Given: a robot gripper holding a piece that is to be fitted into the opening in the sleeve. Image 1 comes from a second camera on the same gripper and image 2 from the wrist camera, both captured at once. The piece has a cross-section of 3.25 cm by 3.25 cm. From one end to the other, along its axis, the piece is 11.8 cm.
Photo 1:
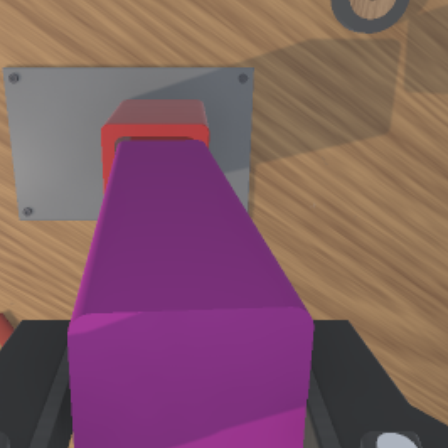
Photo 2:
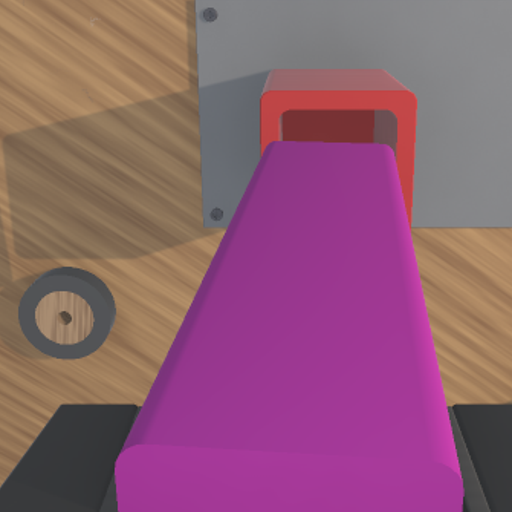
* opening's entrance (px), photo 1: [155, 176]
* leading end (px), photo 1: [162, 183]
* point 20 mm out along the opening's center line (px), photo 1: [152, 192]
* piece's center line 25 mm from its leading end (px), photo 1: [164, 205]
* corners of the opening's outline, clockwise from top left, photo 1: [113, 136], [196, 136], [195, 213], [117, 213]
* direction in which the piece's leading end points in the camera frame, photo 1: [-0.08, -0.26, 0.96]
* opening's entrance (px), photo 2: [337, 168]
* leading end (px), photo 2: [327, 204]
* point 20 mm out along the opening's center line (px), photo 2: [341, 186]
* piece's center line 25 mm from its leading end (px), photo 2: [323, 240]
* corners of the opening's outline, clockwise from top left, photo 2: [278, 109], [398, 109], [393, 224], [279, 224]
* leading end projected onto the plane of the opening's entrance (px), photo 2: [324, 182]
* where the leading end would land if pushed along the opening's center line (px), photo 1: [164, 166]

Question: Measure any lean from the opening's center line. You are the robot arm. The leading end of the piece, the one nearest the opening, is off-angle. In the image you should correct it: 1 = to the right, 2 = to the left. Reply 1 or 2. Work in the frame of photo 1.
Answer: 1

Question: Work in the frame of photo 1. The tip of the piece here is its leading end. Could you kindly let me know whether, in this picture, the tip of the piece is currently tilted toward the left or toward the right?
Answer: The tip is tilted toward the left.

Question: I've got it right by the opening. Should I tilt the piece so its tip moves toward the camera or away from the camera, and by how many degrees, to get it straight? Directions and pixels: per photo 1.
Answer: Tip toward the camera, 3°

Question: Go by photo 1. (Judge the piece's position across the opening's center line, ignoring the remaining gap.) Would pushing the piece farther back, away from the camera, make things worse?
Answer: No

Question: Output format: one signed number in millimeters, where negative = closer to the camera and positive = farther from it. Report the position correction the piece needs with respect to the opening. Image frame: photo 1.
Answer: 5
